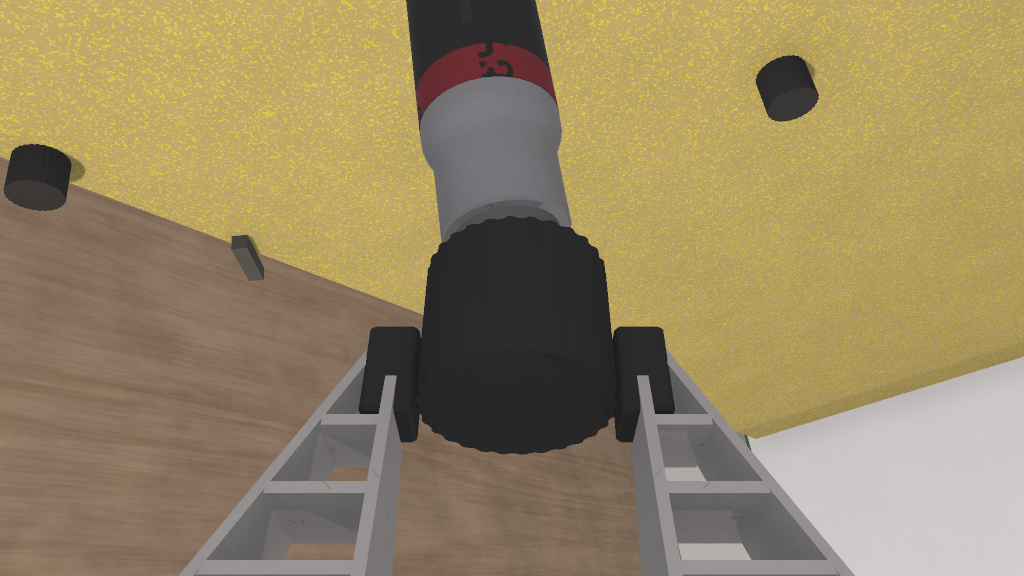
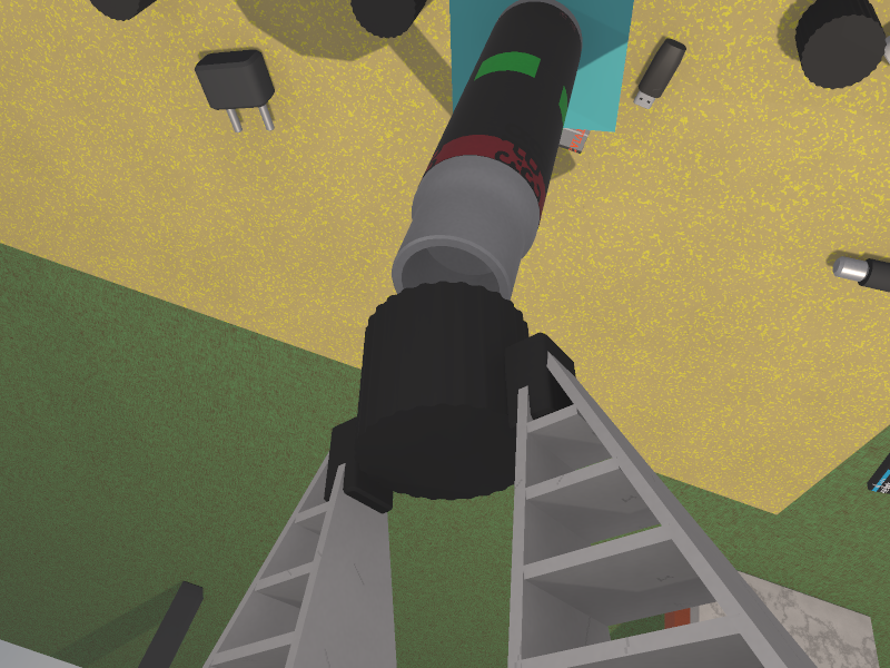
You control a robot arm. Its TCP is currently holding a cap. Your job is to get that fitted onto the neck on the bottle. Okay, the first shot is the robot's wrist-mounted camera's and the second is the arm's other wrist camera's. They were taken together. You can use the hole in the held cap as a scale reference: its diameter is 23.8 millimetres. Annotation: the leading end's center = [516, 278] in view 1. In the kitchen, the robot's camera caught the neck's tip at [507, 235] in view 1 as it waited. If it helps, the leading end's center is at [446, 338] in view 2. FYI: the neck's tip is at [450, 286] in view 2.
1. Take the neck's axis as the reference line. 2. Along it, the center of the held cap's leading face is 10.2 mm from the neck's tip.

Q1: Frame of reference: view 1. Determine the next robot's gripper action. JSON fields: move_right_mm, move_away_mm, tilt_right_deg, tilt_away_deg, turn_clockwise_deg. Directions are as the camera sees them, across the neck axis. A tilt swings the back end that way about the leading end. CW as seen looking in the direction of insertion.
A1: {"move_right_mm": -0.5, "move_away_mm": 3.4, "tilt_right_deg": 7, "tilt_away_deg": 13, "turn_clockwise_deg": 0}
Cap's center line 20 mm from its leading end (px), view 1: [516, 385]
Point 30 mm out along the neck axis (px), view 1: [533, 402]
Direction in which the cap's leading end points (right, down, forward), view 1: [0.00, -0.77, 0.64]
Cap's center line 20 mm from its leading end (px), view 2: [447, 436]
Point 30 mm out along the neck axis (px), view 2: [405, 412]
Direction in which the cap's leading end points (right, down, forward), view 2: [0.00, -0.77, 0.64]
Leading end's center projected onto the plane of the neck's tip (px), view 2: [459, 299]
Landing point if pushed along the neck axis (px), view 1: [508, 225]
